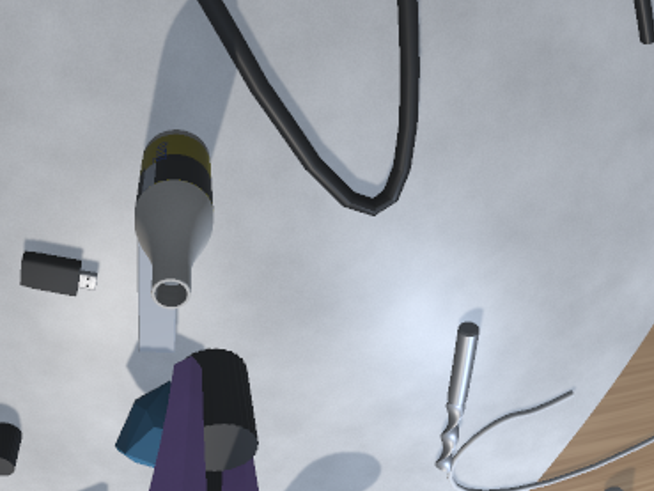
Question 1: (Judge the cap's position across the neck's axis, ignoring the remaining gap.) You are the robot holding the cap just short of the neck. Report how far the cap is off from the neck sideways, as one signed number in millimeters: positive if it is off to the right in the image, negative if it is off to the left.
+10 mm

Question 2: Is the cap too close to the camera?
No.

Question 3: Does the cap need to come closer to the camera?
Yes.

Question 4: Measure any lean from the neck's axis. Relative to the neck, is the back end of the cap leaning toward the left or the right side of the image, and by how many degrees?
Toward the right side, 2.1 degrees

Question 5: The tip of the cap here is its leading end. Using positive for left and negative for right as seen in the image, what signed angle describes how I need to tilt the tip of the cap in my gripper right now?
-2.1°
